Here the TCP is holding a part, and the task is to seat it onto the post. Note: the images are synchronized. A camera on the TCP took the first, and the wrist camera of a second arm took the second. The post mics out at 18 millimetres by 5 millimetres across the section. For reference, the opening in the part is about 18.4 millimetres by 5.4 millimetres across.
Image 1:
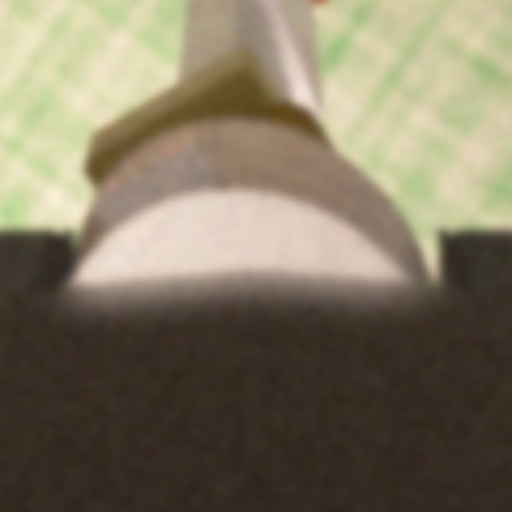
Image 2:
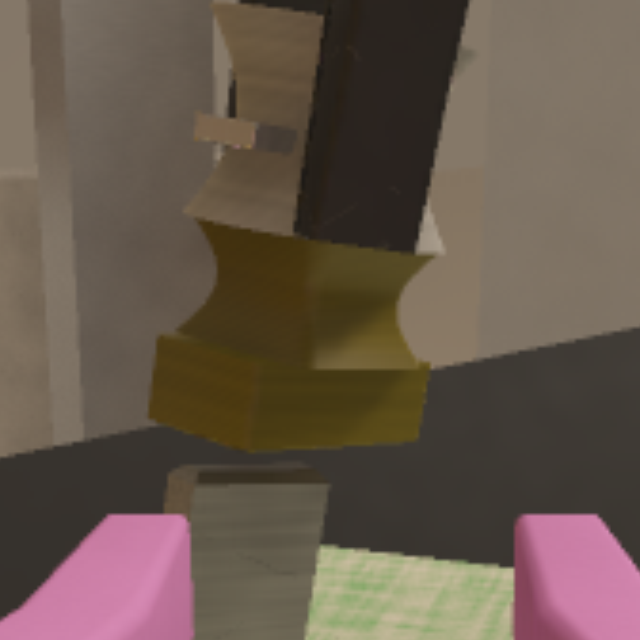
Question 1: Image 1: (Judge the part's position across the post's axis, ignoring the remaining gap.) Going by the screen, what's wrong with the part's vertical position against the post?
It's low
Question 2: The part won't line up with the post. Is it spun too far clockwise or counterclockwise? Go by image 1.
It's spun 10.4° too far counterclockwise.
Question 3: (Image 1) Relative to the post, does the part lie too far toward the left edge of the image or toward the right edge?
It lies too far toward the right edge.
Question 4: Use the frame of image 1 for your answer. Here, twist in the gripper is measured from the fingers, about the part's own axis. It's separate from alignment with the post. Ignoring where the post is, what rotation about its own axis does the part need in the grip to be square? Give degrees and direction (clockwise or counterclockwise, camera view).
30.9° clockwise
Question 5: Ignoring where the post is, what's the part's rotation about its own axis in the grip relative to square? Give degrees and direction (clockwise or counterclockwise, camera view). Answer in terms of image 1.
30.9° counterclockwise
